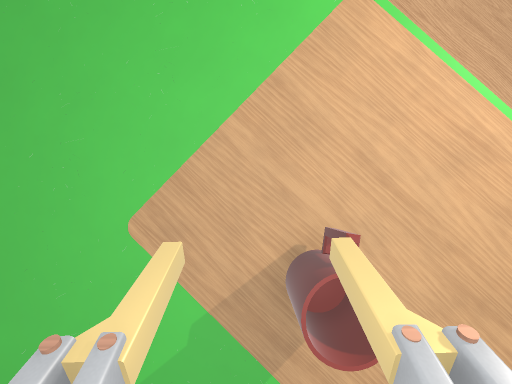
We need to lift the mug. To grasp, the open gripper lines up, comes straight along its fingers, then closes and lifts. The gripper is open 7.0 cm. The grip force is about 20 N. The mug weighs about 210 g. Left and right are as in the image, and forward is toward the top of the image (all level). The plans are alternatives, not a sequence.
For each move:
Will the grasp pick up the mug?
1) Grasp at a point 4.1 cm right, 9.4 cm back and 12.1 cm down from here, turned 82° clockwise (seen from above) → No
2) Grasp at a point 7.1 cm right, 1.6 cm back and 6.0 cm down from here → No
